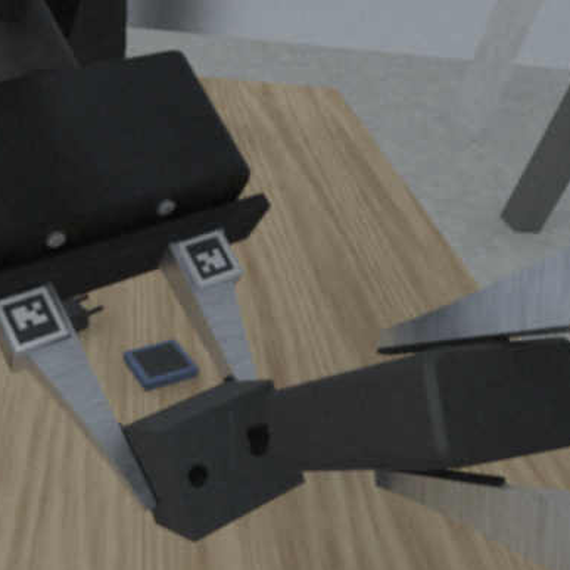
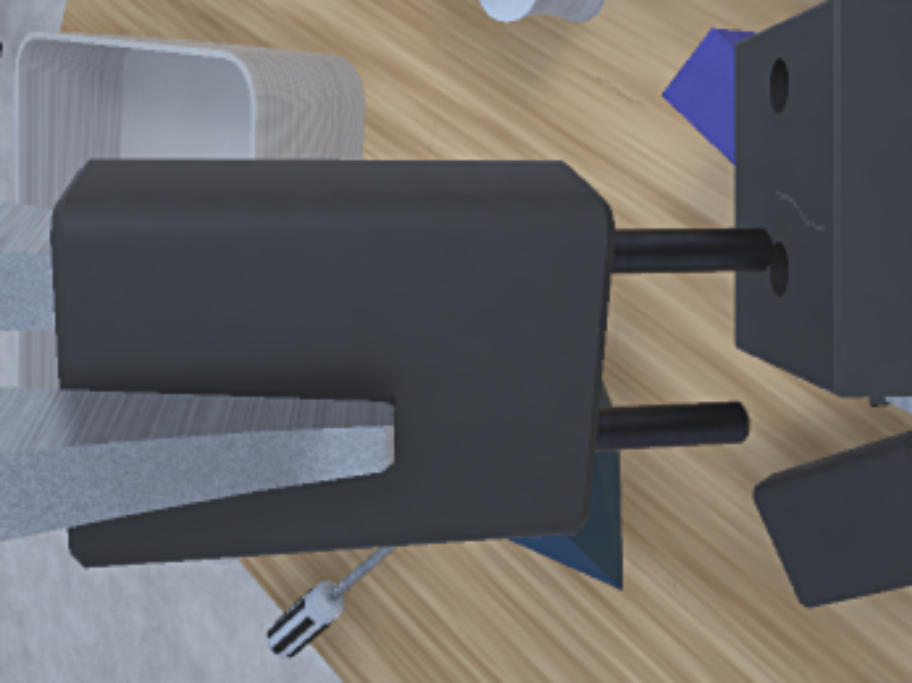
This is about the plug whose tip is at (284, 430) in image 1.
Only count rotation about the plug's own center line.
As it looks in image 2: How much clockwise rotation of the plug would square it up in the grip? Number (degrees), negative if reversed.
7
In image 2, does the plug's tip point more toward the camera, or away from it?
Away
